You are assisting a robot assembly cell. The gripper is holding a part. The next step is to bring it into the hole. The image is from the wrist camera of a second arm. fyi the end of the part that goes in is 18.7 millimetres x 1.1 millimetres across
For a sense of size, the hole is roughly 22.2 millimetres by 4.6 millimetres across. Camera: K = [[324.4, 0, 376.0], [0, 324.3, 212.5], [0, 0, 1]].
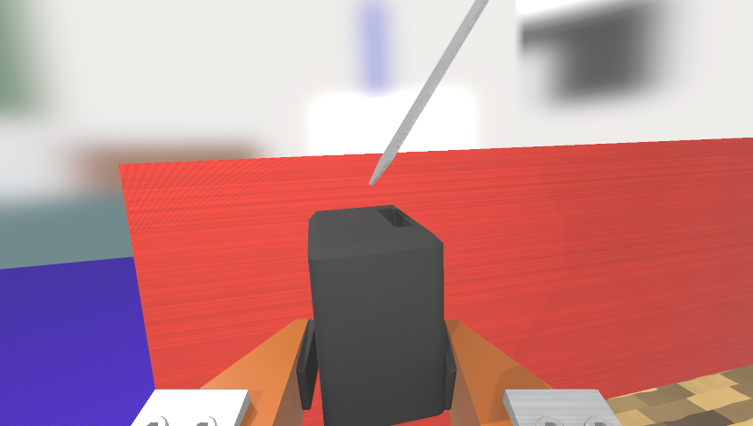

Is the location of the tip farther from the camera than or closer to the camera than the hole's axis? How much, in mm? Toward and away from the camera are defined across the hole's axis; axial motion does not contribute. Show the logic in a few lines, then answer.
Tip at (370, 184), hole at (393, 216)
Gap along the axis ≈ 7.6 mm
Pushed straight in, it lands at (371, 211)
Its miss has a component of 6.5 px farther from the camera
Scale that way ≈ 0.77 px/mm
Offset = 6.5 / 0.77 = 8.4 mm
So: farther, 8.4 mm
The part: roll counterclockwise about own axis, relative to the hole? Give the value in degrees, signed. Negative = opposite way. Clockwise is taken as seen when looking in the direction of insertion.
-5
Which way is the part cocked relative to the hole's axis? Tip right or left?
left
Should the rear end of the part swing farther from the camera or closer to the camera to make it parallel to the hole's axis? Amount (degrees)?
closer, 9°
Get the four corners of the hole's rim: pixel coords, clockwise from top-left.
(376, 209), (391, 208), (414, 225), (395, 227)
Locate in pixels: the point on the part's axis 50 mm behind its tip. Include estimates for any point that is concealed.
(463, 29)
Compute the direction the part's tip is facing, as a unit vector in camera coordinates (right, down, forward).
[-0.52, 0.85, 0.06]
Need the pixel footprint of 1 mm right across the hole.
3.8
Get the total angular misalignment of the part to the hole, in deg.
35°
